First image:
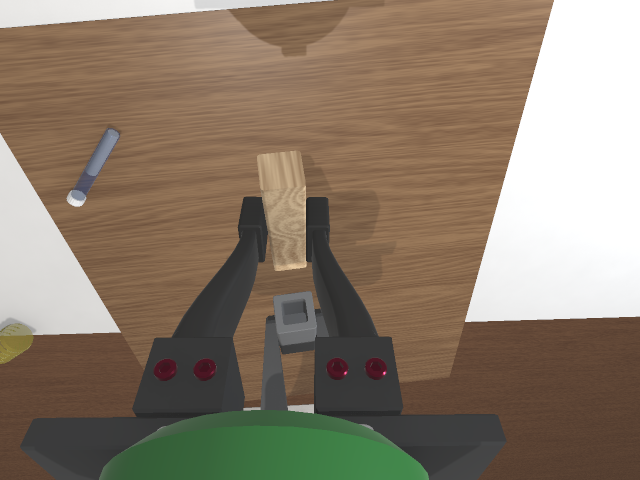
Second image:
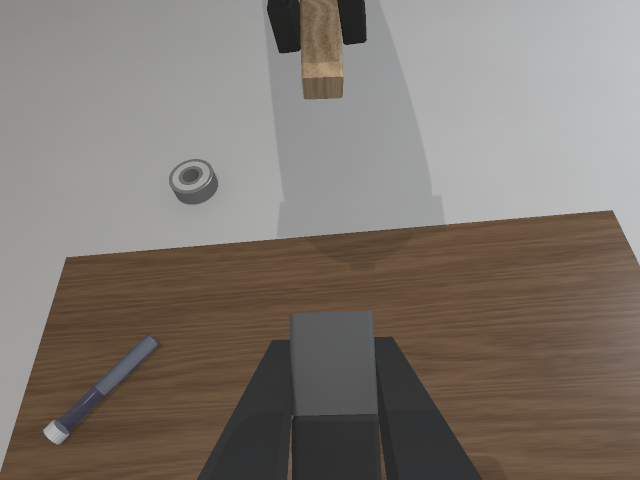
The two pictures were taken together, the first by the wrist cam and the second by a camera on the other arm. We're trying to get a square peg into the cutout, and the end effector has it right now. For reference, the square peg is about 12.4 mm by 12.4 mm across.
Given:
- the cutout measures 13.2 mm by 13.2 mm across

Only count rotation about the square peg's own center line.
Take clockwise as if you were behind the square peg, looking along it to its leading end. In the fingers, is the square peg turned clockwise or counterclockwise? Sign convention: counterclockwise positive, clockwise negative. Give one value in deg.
8
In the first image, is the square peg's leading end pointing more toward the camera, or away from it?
away
